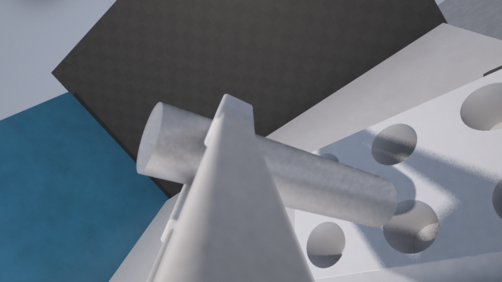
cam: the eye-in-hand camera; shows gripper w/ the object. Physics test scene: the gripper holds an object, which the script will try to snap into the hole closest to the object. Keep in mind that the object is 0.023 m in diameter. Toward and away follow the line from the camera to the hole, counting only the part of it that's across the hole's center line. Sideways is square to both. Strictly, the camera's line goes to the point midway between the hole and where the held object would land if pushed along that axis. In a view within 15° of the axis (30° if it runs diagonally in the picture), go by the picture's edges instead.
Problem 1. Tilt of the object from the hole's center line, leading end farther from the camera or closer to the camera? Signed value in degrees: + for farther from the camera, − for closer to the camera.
-2
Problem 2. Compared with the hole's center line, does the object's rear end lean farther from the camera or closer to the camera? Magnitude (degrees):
2° farther
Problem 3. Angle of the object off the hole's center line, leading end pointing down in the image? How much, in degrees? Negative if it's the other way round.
-13
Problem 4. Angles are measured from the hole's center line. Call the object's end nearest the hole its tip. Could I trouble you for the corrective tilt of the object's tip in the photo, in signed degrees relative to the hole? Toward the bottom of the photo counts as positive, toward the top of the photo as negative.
+13°
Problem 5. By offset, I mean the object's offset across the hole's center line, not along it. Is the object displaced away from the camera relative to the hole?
Yes
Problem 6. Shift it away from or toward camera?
Toward
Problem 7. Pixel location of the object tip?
[375, 201]
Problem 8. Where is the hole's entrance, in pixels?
[409, 225]
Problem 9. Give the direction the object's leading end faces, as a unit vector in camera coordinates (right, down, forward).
[0.84, 0.27, 0.46]
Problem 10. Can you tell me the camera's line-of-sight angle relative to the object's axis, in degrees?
40
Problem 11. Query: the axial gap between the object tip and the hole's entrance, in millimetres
32
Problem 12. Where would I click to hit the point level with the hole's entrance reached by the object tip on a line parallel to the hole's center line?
[407, 224]
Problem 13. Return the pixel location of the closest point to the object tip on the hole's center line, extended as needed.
[376, 202]
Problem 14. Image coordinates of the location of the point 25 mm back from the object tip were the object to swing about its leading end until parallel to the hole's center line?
[343, 178]
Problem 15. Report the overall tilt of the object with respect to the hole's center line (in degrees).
14
